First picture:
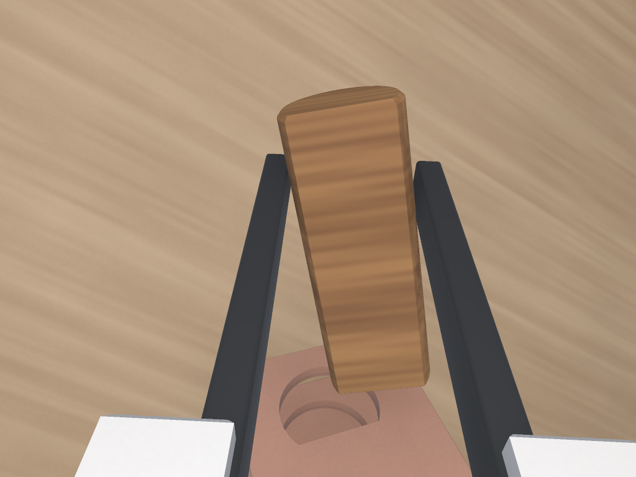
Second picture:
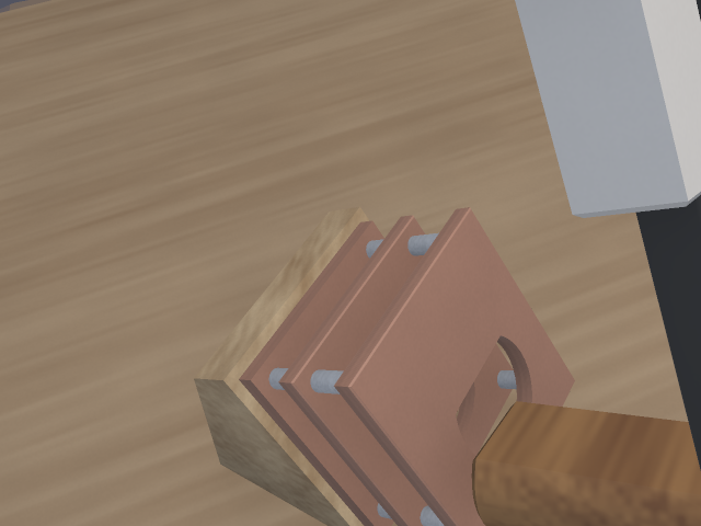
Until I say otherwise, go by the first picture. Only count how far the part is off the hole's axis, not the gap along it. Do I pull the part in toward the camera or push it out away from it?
Pull it in toward the camera, 9 mm.
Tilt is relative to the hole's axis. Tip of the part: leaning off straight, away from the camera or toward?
Toward
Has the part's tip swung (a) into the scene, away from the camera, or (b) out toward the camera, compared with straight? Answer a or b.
b
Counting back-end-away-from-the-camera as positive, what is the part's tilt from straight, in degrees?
9 degrees
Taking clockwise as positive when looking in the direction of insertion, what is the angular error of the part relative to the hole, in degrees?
21°
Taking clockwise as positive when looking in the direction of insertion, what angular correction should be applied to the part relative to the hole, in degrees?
-21°
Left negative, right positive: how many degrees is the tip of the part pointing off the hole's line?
13°
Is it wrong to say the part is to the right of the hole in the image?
No
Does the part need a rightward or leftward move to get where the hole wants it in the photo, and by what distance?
Leftward, 13 mm
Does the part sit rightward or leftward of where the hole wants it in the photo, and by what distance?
Rightward, 13 mm
